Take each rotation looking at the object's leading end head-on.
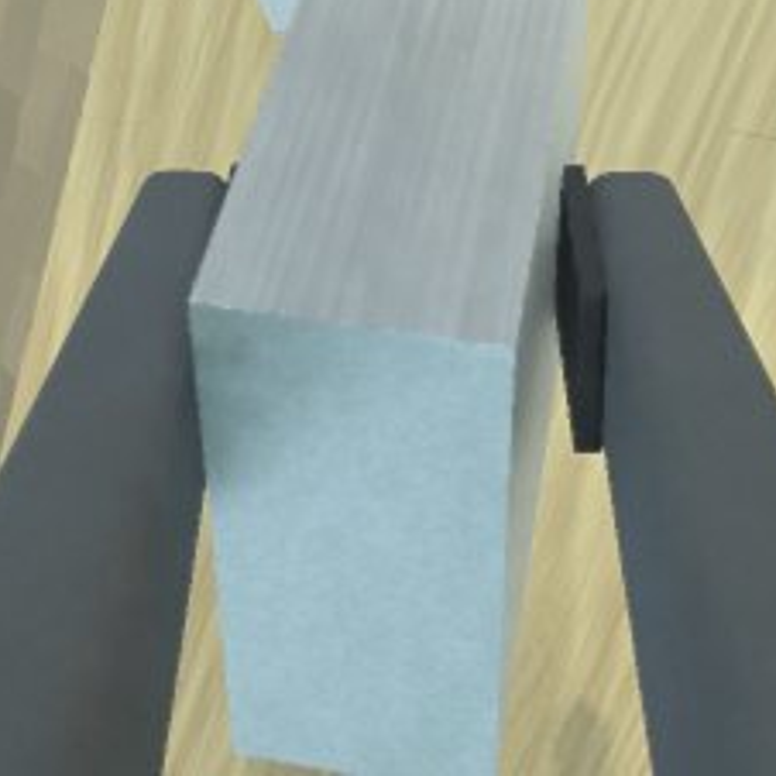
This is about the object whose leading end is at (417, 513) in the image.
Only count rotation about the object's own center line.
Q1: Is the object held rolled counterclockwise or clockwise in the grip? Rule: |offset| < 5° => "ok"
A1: counterclockwise
